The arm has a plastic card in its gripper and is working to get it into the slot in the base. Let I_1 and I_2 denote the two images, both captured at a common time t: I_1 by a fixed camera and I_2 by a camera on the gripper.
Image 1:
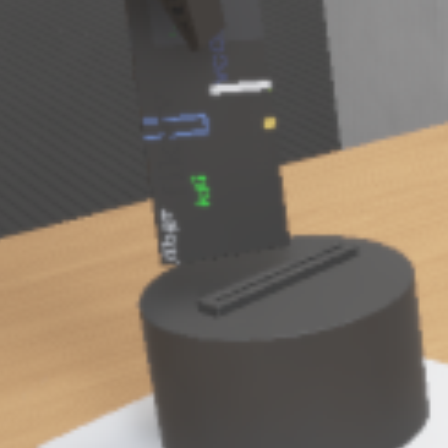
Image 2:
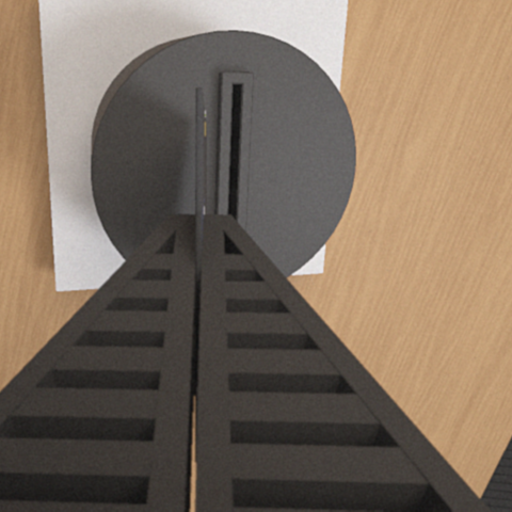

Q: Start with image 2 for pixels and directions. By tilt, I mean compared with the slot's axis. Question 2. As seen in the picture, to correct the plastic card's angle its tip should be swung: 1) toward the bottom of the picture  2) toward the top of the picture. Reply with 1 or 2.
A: 2
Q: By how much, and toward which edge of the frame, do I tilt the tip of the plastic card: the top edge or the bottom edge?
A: 11° toward the top edge
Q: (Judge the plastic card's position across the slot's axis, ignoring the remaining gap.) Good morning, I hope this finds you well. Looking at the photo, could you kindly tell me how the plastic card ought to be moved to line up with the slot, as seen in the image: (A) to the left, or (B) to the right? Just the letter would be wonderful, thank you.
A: B
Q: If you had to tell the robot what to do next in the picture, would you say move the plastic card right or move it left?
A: I'd say move it right.
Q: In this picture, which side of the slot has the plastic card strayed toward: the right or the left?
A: It has strayed toward the left.
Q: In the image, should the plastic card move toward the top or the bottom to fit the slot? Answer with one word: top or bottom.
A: top
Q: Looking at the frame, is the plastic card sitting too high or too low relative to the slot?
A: Too low
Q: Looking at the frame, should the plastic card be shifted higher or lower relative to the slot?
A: Higher
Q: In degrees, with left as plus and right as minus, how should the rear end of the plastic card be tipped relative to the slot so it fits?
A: -13°
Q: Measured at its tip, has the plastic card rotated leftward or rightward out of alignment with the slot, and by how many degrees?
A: Rightward, 13°
